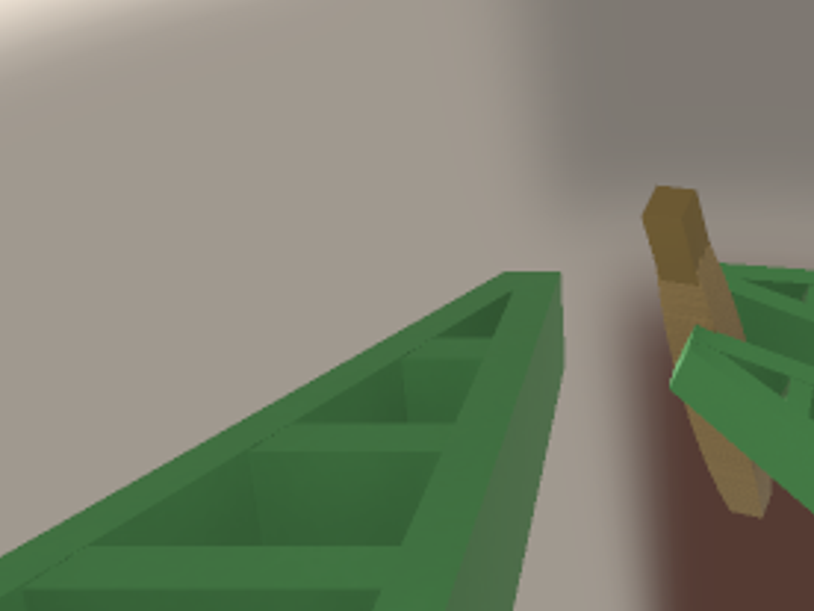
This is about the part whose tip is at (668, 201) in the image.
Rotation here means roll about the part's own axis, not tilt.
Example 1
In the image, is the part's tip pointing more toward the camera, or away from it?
toward
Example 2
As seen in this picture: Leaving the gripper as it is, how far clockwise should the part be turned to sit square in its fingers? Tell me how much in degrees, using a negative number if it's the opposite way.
-9
